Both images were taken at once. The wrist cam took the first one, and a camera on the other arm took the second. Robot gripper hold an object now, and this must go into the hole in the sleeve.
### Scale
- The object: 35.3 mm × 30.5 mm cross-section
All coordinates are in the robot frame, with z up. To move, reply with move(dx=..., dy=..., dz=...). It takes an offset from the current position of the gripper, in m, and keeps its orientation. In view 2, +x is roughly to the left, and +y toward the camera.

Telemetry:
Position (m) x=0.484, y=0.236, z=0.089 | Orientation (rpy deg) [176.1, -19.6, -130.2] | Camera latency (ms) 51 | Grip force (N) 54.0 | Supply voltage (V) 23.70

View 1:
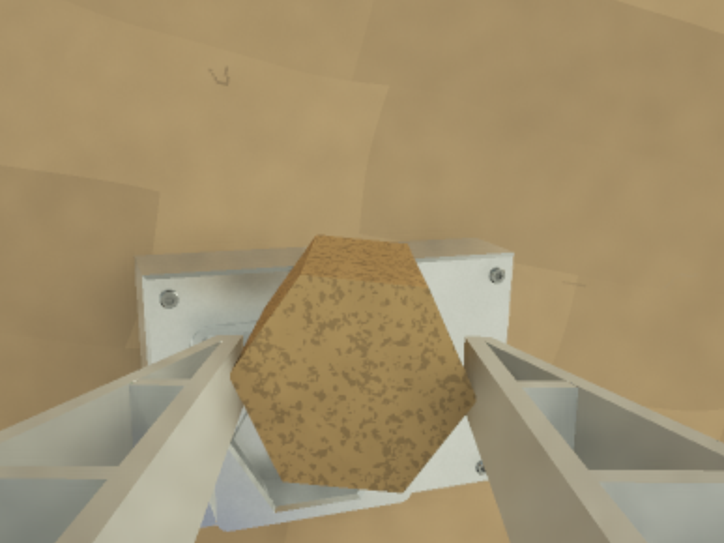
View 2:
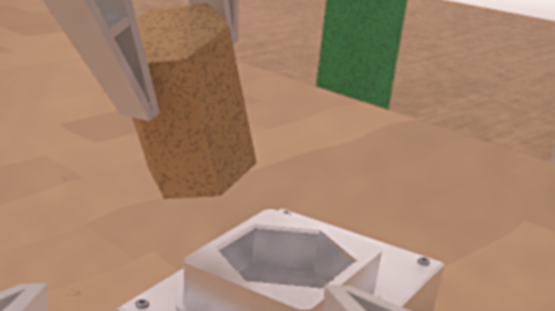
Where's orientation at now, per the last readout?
[176.1, -19.6, -130.2]

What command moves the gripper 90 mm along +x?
move(dx=0.090, dy=0.000, dz=0.000)
